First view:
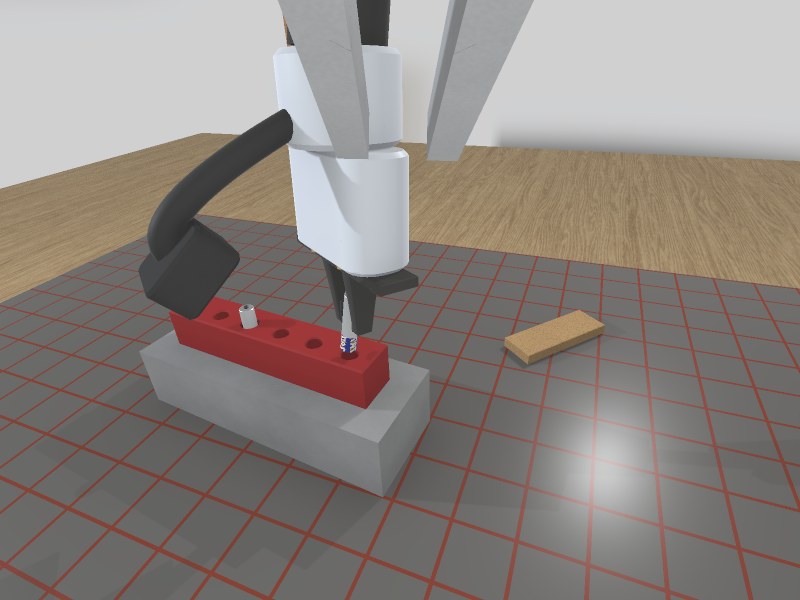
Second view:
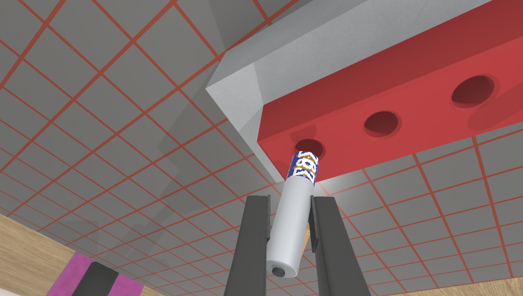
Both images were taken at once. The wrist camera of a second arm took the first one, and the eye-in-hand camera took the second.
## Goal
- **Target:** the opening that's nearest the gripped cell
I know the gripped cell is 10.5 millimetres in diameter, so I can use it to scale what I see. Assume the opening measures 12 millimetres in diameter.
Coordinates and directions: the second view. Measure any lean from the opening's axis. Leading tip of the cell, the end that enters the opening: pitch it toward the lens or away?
Away
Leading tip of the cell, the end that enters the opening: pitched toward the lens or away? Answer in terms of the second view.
Toward the lens
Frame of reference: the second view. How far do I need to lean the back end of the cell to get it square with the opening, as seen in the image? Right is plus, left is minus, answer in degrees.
12°
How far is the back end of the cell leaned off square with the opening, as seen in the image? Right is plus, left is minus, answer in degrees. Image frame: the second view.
-12°
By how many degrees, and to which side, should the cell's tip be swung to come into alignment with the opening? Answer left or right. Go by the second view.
12 degrees, left
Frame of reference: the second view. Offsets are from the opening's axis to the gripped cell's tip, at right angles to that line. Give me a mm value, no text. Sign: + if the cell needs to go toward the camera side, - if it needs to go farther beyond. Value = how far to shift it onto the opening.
-1.2
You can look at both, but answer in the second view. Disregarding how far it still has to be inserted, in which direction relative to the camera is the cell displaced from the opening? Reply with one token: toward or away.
toward
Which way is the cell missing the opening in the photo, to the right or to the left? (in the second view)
It's missing it to the left.
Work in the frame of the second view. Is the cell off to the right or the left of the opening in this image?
The left
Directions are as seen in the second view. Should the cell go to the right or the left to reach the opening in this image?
The right
